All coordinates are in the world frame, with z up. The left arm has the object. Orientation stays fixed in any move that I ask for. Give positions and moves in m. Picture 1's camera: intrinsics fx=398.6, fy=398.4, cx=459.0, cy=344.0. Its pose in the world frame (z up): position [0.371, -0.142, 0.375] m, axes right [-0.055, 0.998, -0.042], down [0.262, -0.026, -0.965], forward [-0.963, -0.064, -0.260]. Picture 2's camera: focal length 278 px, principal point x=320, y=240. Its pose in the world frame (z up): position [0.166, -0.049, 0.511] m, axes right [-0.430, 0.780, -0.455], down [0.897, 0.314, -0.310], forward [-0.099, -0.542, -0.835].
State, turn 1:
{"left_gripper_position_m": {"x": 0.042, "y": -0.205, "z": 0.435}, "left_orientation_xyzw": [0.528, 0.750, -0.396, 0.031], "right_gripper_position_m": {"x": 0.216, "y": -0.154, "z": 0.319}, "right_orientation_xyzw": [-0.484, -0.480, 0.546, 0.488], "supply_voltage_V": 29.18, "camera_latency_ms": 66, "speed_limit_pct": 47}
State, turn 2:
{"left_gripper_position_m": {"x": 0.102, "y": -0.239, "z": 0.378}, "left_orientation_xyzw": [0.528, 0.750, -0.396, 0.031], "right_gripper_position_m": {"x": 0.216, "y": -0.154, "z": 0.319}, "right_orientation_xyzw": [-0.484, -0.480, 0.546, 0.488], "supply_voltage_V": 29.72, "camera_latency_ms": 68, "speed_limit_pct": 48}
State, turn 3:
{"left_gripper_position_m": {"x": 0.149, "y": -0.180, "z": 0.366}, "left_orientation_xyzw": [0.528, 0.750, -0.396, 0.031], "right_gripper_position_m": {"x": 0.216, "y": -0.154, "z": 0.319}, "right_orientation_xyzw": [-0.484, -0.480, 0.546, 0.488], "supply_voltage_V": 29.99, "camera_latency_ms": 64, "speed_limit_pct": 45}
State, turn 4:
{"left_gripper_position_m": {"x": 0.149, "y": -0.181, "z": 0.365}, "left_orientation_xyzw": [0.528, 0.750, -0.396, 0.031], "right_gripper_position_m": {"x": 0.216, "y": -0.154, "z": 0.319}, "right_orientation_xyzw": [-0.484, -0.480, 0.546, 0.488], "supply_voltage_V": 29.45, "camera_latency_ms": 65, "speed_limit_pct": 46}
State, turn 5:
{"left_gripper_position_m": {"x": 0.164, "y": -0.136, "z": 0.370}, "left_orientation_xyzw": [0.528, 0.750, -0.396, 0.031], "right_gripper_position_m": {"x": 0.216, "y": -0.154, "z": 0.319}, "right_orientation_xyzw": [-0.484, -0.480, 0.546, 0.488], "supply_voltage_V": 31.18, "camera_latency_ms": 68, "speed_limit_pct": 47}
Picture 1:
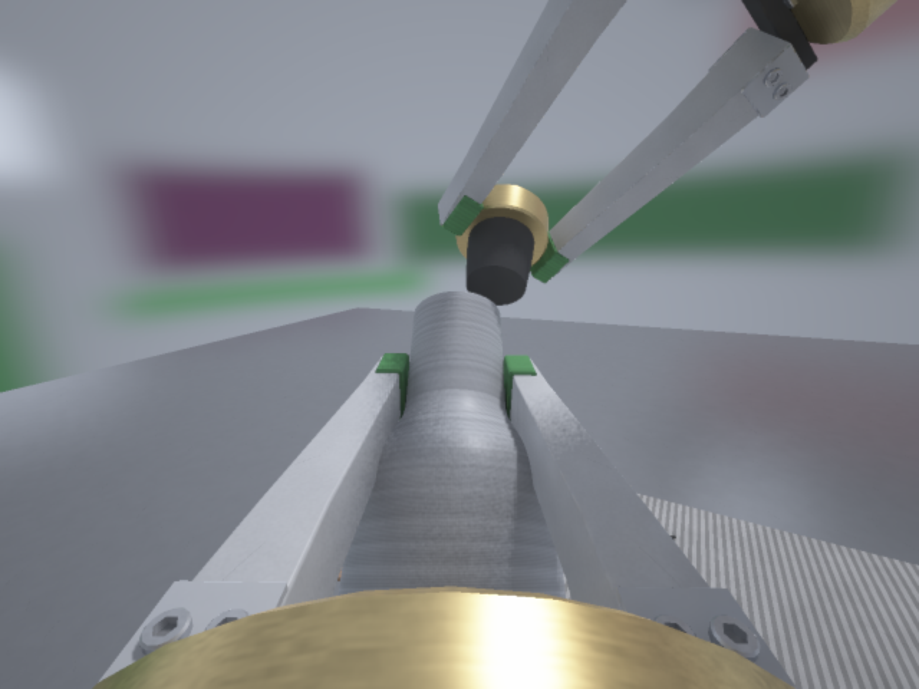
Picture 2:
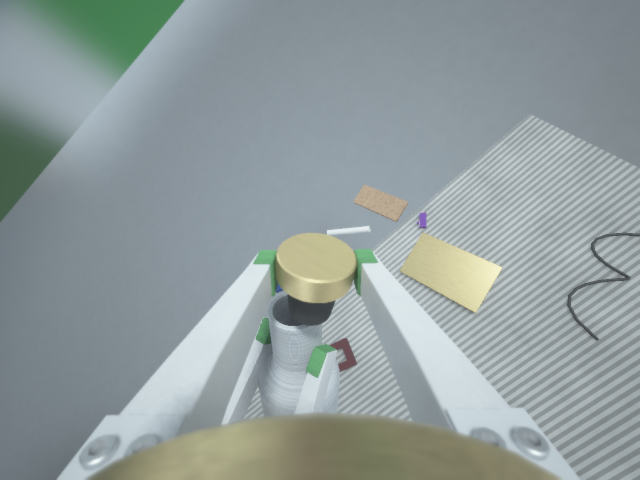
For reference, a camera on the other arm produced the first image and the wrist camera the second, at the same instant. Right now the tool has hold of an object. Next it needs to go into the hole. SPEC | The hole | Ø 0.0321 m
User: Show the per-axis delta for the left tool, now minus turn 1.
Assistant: {"x": 0.122, "y": 0.069, "z": -0.065}

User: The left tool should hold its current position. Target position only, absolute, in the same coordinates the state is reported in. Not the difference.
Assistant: {"x": 0.164, "y": -0.136, "z": 0.370}
